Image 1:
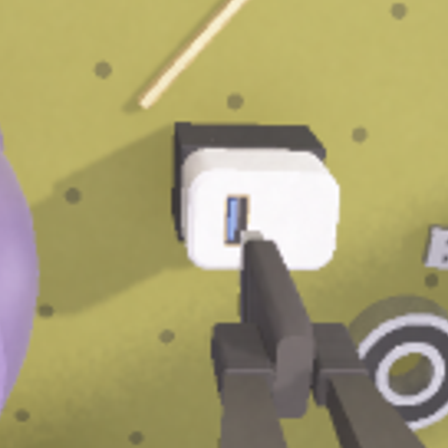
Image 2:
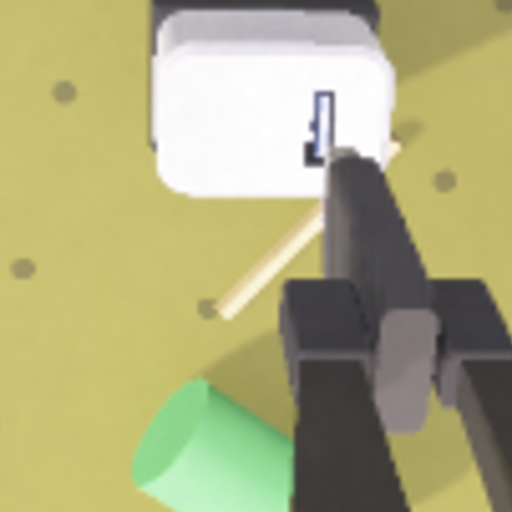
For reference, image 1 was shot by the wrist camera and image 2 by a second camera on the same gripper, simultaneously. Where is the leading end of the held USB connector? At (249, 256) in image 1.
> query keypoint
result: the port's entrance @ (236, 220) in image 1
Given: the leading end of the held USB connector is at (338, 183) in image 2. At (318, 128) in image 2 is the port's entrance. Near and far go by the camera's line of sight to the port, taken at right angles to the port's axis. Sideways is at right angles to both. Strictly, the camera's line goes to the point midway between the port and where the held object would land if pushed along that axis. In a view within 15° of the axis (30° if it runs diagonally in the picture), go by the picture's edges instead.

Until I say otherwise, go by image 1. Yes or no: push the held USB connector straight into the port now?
Yes. It's lined up and straight, so push it straight in.

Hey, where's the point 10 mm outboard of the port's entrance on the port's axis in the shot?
(242, 235)

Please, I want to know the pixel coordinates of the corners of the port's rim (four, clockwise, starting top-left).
(227, 195), (249, 195), (245, 245), (224, 245)

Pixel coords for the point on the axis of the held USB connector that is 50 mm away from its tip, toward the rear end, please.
(289, 368)

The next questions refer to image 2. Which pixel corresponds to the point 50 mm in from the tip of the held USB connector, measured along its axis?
(399, 357)

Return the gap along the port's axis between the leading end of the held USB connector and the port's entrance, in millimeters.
22.3 mm

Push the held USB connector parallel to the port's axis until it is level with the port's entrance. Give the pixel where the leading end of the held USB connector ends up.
(319, 127)

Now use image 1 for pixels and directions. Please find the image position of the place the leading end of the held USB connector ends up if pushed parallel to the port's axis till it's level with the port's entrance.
(236, 221)
